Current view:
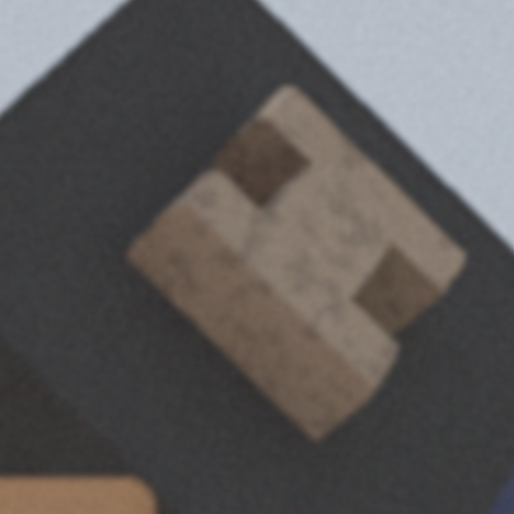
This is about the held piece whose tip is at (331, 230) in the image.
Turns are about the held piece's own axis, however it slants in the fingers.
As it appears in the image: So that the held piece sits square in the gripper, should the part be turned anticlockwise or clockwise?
anticlockwise
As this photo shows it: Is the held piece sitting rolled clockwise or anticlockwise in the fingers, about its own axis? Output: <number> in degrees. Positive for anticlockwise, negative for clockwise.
-27
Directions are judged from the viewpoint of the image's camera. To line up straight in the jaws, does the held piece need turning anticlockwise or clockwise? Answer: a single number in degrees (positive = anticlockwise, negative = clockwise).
+27
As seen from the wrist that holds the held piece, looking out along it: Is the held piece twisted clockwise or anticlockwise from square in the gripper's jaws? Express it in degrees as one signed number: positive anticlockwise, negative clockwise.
+27
